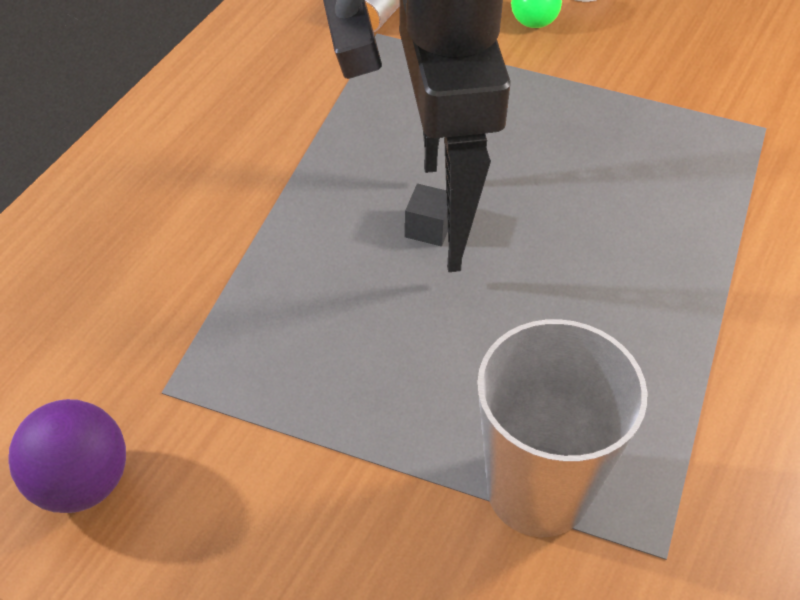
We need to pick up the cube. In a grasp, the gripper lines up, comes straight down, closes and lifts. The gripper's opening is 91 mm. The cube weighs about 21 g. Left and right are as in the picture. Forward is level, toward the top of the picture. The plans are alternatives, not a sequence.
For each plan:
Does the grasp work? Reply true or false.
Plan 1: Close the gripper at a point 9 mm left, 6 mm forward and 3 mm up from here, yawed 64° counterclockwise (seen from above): true
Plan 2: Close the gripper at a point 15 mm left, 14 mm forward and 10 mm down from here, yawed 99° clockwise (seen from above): true
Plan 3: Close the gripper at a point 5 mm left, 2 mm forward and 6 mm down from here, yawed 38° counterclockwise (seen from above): true
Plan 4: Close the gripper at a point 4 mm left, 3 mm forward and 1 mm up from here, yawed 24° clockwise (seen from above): true
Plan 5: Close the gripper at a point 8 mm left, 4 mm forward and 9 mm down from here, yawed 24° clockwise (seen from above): true
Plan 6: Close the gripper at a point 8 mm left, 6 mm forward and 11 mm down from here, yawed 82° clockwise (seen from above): true
